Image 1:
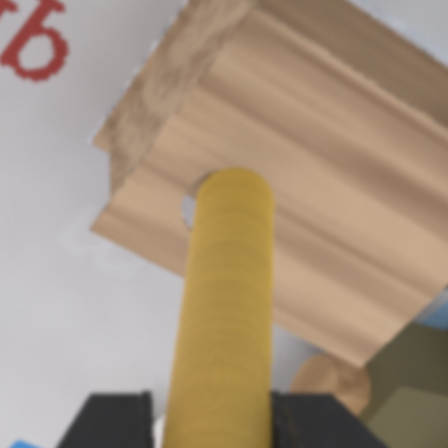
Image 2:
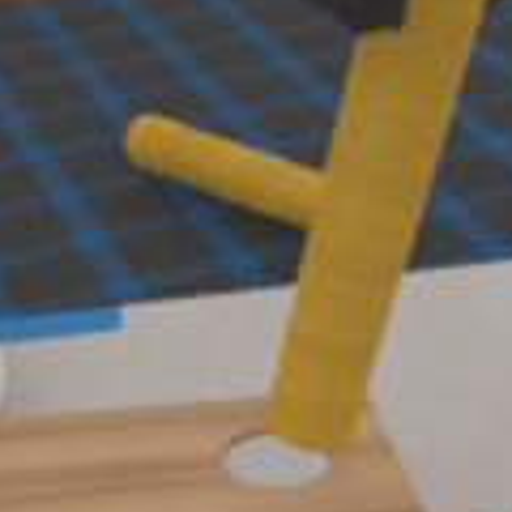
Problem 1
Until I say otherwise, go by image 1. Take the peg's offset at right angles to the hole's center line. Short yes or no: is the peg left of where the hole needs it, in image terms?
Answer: No
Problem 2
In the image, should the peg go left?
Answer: Yes
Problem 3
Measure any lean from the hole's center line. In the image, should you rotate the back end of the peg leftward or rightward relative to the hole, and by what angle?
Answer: Rightward, 5°
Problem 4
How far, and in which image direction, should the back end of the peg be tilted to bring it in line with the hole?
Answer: 5° to the right
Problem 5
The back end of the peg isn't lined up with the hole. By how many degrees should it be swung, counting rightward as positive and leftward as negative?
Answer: +5°
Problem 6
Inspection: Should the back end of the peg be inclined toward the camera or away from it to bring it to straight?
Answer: The back end should be inclined 11° away from the camera.
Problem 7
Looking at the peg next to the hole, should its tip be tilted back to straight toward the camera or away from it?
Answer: Its tip should be tilted back toward the camera.
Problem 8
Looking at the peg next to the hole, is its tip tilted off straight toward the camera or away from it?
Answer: Its tip is tilted off away from the camera.
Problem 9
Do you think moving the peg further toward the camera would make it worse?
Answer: Yes
